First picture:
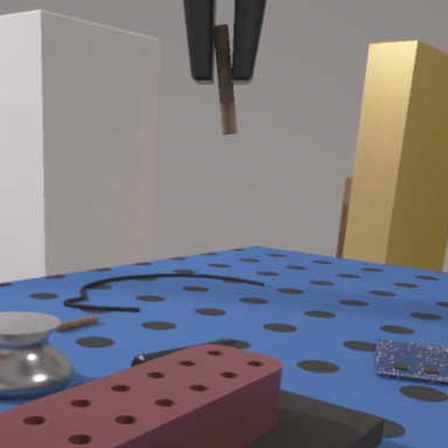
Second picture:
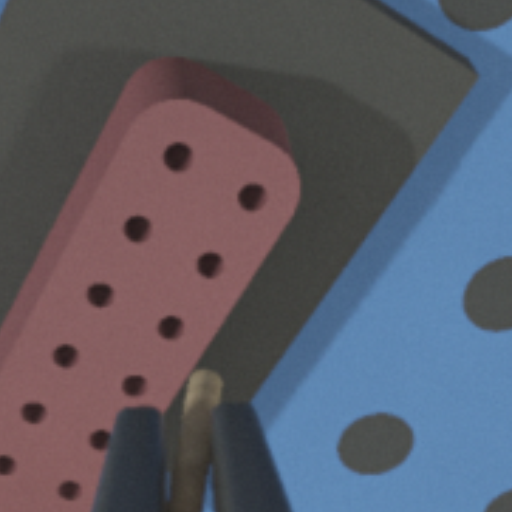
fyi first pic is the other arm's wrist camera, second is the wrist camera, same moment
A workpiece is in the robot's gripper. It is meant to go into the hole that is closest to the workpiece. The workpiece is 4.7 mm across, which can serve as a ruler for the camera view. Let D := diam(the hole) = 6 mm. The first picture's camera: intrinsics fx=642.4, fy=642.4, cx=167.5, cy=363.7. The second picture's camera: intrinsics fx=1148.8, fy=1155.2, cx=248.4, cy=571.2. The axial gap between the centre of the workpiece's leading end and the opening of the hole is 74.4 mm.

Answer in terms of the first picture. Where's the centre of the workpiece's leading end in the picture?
[229, 134]
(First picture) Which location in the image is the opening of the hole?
[214, 353]
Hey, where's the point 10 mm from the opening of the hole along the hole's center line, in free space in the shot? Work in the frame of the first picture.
[216, 326]
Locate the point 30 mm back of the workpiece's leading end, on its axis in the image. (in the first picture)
[221, 32]
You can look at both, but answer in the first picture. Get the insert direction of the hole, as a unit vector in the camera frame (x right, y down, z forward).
[-0.04, 0.95, 0.31]
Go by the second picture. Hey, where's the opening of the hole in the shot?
[178, 157]
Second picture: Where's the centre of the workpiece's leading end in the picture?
[205, 382]
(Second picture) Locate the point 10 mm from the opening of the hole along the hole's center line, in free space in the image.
[181, 181]
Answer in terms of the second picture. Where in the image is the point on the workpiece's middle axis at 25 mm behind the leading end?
[187, 491]
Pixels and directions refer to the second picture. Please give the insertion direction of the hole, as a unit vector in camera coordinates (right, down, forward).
[-0.10, -0.69, 0.72]
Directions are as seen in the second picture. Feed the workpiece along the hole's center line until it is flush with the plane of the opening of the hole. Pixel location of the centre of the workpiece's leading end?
[178, 159]
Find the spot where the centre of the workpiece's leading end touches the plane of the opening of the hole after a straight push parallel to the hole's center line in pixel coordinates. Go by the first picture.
[214, 353]
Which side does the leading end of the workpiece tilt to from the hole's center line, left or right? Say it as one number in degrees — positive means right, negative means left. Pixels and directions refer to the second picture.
9
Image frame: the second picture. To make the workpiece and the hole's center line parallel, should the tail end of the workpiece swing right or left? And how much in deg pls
Right, 9 degrees
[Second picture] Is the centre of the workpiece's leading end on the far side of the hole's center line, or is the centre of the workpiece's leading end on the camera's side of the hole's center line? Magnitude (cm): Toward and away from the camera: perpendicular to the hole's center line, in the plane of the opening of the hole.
Far side, 0.04 cm
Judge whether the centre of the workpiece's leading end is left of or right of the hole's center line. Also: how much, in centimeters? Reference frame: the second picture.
0.00 cm
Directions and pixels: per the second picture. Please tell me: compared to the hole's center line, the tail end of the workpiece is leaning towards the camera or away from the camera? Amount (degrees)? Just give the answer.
Towards, 1 degree
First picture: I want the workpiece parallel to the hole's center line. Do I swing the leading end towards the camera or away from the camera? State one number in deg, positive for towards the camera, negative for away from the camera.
-1
